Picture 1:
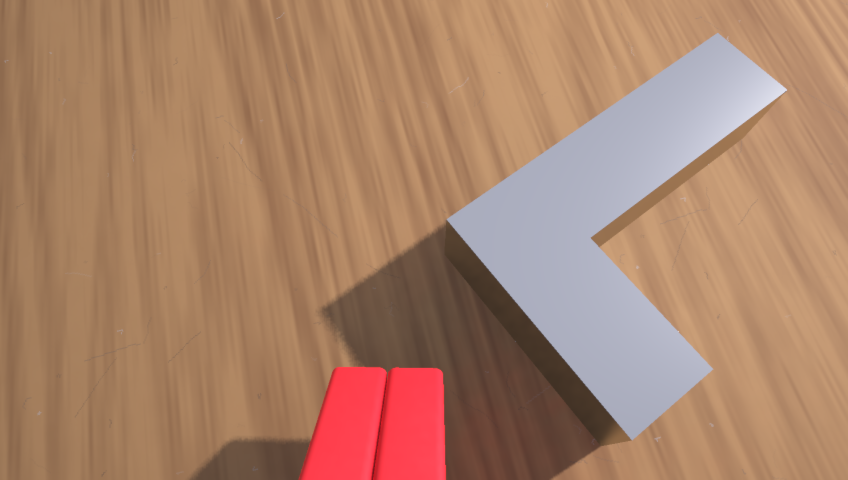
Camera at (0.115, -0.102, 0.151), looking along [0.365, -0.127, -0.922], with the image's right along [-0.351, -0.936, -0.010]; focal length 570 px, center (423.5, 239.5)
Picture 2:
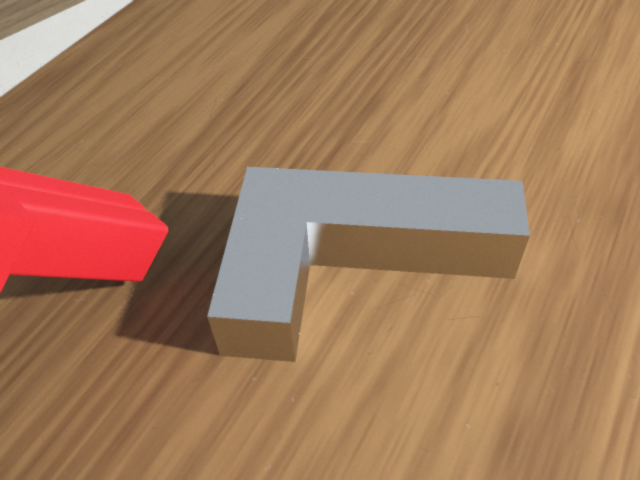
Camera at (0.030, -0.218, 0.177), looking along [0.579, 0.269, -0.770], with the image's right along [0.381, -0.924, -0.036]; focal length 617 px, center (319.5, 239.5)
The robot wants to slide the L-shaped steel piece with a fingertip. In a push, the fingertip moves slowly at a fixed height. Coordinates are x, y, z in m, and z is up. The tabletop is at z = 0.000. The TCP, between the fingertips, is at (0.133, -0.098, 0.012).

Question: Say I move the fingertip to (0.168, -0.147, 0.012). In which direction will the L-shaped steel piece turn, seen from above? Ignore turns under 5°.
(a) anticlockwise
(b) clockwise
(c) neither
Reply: b

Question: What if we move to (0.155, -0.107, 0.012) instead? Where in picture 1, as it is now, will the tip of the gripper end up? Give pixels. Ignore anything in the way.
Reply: (389, 308)

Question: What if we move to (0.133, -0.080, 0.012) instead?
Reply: (311, 437)
